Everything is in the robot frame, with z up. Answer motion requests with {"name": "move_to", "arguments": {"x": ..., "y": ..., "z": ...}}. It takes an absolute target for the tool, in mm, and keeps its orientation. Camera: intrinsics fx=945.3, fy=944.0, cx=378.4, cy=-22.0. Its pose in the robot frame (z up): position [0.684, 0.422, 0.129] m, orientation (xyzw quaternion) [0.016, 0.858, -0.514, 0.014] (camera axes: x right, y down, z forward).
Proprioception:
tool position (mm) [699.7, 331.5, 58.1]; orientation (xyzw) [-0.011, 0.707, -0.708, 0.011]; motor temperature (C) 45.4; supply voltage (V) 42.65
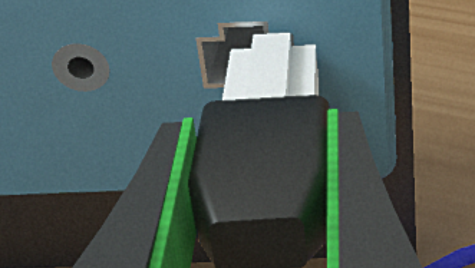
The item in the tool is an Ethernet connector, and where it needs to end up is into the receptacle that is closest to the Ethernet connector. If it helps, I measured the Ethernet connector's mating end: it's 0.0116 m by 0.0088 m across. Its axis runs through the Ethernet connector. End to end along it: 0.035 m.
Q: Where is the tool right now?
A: [699.7, 331.5, 58.1]
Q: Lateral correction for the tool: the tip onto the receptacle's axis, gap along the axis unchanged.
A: {"name": "move_to", "arguments": {"x": 703.8, "y": 331.5, "z": 58.1}}
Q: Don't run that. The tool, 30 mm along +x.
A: {"name": "move_to", "arguments": {"x": 729.7, "y": 331.5, "z": 58.1}}
